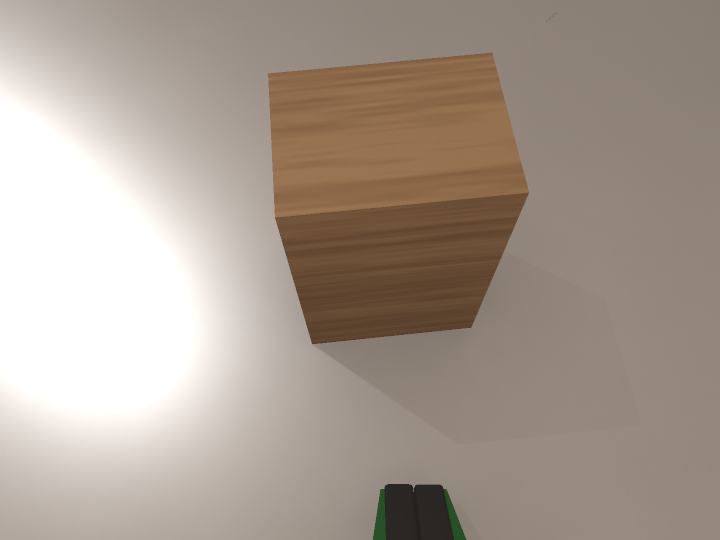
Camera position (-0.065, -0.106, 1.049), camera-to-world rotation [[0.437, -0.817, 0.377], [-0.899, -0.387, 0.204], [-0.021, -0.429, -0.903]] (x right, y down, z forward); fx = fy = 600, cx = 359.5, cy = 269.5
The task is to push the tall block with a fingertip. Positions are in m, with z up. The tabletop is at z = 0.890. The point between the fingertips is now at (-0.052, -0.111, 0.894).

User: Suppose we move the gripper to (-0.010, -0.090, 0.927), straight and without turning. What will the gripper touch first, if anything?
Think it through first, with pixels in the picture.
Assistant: Path of the gripper's tip: (413, 511) to (412, 272)
Height above the table: 0.004 m to 0.037 m
After 0.049 m, a finger hits the tall block at (386, 281).
Answer: The tall block

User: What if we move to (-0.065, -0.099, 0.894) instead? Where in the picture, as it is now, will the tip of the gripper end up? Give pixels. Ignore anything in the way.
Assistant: (346, 538)
